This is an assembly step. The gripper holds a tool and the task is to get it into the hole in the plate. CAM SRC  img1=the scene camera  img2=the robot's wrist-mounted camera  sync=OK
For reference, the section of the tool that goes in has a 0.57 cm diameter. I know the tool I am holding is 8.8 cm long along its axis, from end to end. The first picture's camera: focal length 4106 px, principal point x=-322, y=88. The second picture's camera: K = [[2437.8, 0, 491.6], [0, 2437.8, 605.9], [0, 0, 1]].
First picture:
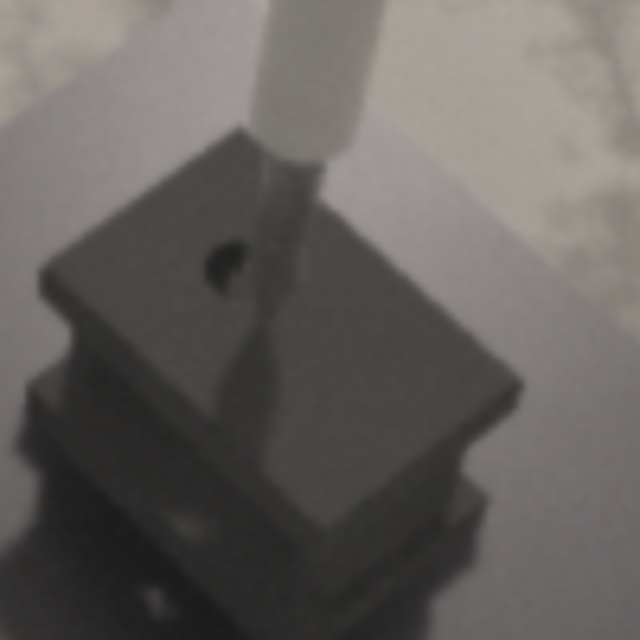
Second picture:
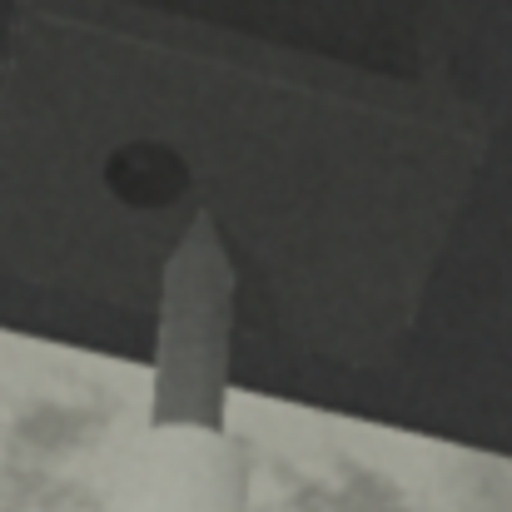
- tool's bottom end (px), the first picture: x=263, y=319
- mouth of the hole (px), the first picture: x=240, y=271
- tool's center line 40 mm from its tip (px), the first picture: x=313, y=74
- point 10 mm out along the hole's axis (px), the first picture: x=251, y=213
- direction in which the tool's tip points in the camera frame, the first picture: [0.00, 0.59, 0.80]
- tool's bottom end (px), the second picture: x=204, y=214
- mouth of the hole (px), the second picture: x=147, y=175
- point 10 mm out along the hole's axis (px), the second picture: x=139, y=246
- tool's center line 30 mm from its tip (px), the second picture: x=185, y=444
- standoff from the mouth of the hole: 0.1 mm
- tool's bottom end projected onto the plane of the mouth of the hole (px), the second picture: x=204, y=213
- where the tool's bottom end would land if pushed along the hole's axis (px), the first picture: x=263, y=320
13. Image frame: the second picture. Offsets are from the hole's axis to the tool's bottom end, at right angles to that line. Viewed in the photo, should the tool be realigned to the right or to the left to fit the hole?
Left
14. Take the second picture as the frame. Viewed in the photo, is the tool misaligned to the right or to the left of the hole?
Right
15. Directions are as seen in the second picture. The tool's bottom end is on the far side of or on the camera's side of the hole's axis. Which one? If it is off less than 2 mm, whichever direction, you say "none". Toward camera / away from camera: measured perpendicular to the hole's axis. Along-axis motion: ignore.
far side
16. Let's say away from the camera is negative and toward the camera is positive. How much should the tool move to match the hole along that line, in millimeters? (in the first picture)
-5.2 mm
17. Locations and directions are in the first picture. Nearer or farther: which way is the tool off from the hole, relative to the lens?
Nearer
